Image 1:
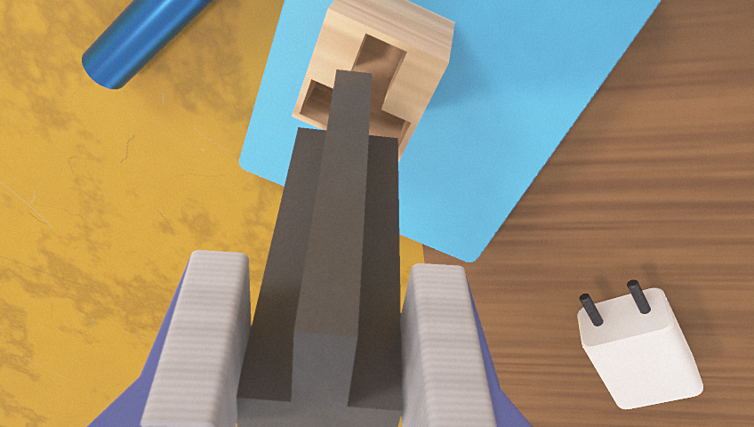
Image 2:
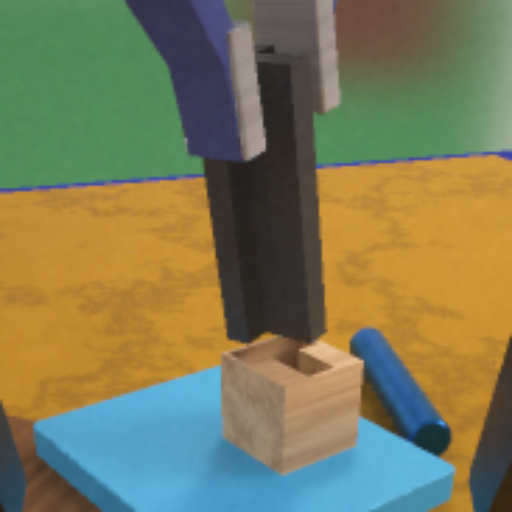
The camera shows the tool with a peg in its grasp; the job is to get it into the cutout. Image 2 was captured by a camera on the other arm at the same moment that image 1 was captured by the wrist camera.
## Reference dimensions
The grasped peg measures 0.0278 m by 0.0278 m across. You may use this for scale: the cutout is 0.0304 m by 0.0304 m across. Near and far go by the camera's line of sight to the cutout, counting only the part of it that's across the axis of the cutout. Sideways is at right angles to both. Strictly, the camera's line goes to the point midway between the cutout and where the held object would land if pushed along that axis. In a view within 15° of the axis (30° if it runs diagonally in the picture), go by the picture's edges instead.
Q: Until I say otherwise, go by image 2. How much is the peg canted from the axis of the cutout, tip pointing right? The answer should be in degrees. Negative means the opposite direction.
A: 6
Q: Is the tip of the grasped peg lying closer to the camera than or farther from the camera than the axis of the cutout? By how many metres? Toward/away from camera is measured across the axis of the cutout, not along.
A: farther, 0.0049 m
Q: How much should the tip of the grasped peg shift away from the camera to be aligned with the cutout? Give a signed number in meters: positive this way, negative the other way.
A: -0.0049
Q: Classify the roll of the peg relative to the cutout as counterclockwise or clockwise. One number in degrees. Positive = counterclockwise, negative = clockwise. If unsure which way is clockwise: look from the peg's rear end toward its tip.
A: 15
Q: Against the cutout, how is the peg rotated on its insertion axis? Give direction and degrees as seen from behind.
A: Anticlockwise 15°
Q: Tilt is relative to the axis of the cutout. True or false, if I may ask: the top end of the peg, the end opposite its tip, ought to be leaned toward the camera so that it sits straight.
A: False
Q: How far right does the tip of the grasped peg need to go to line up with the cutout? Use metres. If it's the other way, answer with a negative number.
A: 0.0026
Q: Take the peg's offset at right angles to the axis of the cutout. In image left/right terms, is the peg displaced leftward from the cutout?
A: Yes
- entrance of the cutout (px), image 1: [365, 91]
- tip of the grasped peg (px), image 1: [349, 118]
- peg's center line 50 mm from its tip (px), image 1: [336, 244]
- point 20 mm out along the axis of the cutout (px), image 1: [352, 125]
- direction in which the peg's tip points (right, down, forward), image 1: [0.02, -0.64, 0.76]
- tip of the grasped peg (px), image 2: [284, 329]
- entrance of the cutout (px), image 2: [291, 356]
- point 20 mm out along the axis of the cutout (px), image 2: [293, 299]
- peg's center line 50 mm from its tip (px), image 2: [270, 179]
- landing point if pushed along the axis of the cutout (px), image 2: [284, 350]
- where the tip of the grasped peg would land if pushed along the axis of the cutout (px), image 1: [355, 105]
